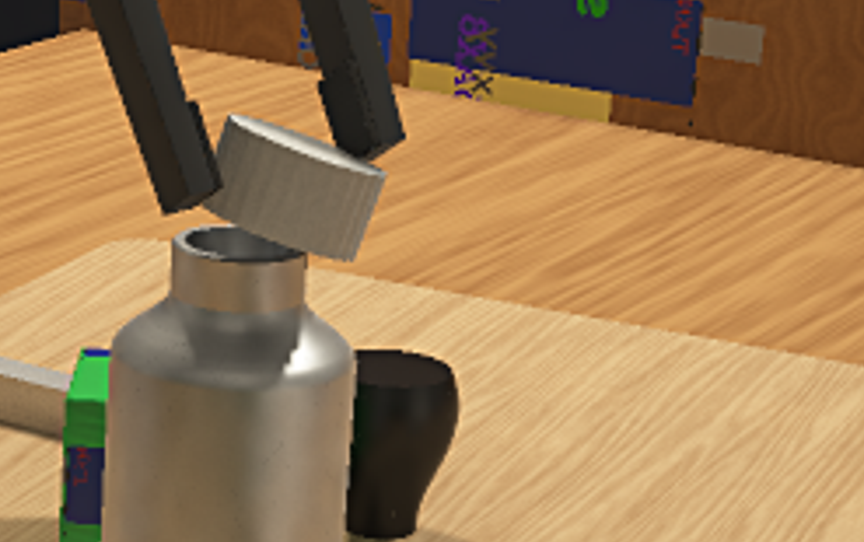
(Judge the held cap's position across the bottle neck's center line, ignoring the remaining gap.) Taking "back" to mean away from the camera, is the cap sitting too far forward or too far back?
too far forward
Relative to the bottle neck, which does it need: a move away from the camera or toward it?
away
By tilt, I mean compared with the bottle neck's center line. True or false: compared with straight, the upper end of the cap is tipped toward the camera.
False
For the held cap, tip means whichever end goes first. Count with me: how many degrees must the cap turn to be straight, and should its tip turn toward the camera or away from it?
7 degrees, away from the camera.
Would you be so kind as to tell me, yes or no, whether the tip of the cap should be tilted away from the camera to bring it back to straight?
Yes
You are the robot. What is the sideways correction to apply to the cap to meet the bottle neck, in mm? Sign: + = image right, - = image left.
-7 mm
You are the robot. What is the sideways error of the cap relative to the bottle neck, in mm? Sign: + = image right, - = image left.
+7 mm
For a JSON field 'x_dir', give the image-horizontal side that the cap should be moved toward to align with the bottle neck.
left
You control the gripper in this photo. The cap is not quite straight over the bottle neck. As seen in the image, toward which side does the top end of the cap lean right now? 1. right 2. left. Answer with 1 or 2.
1
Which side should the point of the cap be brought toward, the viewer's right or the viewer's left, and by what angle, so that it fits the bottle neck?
The viewer's right, 17°
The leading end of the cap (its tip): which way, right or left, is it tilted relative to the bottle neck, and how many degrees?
Left, 17°
